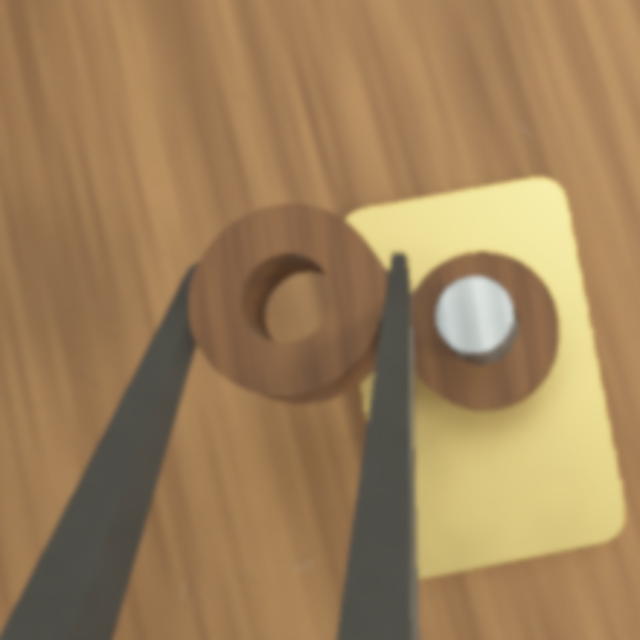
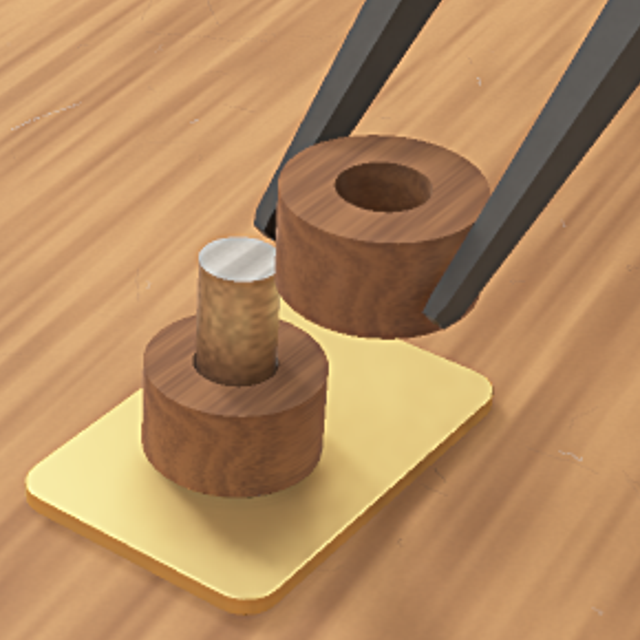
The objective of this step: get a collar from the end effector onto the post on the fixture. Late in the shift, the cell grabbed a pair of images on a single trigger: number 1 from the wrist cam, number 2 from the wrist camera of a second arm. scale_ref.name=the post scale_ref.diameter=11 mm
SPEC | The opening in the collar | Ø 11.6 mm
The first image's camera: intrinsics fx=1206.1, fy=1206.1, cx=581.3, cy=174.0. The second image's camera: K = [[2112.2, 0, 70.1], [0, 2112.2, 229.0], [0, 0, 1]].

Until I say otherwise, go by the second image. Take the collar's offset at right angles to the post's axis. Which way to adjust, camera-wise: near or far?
Far.
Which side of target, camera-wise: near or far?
Near.
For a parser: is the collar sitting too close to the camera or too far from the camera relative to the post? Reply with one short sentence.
It is too close to the camera.
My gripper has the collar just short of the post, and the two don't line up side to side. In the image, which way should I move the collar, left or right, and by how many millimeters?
Left, 17.3 mm
